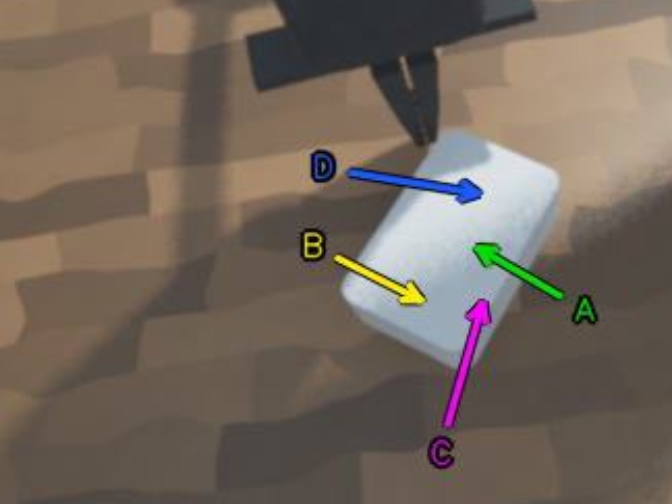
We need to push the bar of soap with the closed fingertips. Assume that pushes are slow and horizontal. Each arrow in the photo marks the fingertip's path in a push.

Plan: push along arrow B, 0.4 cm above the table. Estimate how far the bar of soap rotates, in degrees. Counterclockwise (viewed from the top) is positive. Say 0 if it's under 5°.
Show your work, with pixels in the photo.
The push goes from [337, 257] to [420, 300].
In the photo, it goes mostly right.
The center of mass is at [458, 245]. Projected to the push's height, it's at [460, 253].
The push's line passes below the center of mass.
Pushing right, below the center of mass, turns it counterclockwise.
Answer: 31
